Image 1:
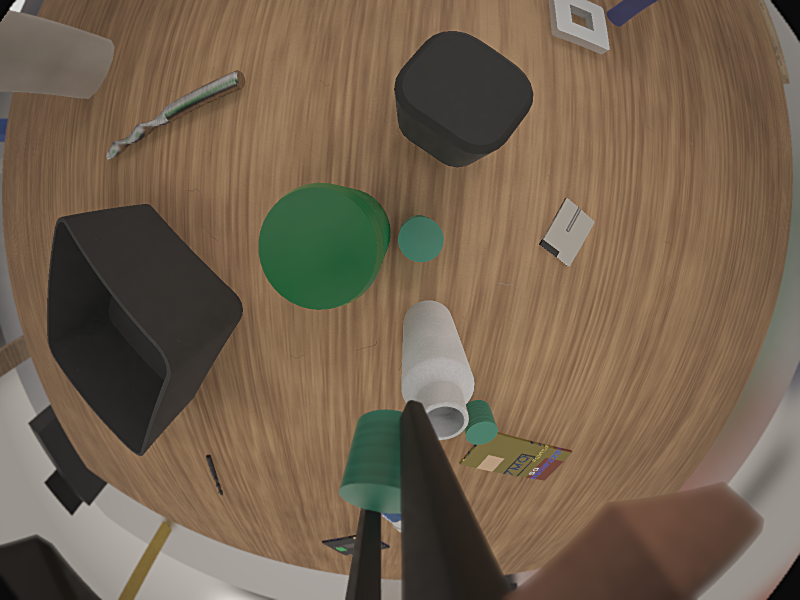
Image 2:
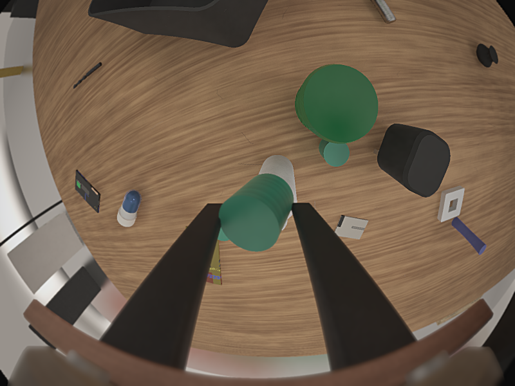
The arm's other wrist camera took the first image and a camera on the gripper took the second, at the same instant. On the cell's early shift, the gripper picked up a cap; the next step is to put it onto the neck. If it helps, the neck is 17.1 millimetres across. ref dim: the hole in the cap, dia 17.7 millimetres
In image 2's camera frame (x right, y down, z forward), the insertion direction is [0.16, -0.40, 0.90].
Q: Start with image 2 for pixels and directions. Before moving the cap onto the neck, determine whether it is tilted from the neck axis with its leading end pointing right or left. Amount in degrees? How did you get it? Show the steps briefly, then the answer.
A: Leading end at (269, 197)
20 mm back along its center line: (250, 222)
If it were straight, that would be at (263, 224)
The difference has a component of 13.9 px left
At about 3.15 px/mm, that's 13.9 / 3.15 = 4.4 mm
Its tail end leans asin(4.4 / 20) = 13° that way, so its leading end points right
So: right, 13°

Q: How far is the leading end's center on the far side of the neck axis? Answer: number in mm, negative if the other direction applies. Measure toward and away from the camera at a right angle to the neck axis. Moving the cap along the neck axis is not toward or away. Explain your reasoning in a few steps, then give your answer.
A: Image 2: leading end at (269, 197), neck at (270, 220)
Image 1: leading end at (391, 430), neck at (443, 422)
Let g be the gap along the axis, d the offset away from image 2's camera, and s the offset to the right in image 2
s ≈ -2.2 mm
In image 2 it looks -9.2 mm out along the axis: 0.54 g + 0.84 d + 0.02 s = -9.2
In image 1 it looks -14.9 mm across the axis (right is positive): 0.79 d + 0.61 s = -14.9
Solving: g = 9.7 mm, d = -17.2 mm
So: -17.2
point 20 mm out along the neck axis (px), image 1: (449, 469)
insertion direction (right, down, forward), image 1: [0.04, -0.32, 0.95]
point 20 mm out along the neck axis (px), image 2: (265, 246)
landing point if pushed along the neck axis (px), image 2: (270, 188)
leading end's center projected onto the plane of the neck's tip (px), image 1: (393, 409)
